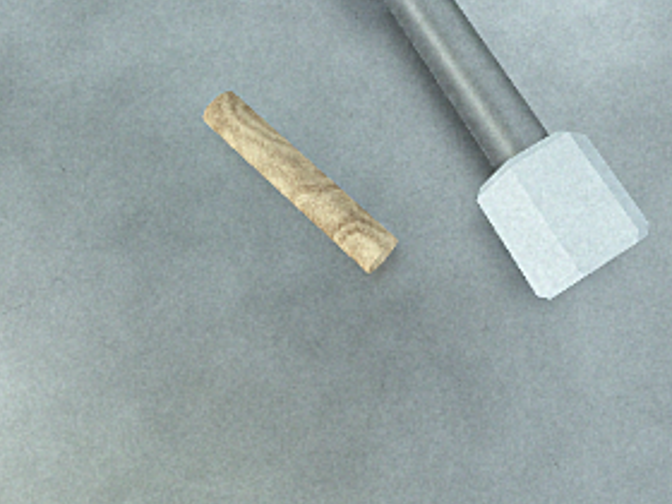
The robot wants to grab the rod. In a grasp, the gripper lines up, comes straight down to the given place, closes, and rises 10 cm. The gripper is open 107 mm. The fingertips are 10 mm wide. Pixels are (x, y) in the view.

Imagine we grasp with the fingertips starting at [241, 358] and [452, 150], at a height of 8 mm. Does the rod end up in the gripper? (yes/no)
yes
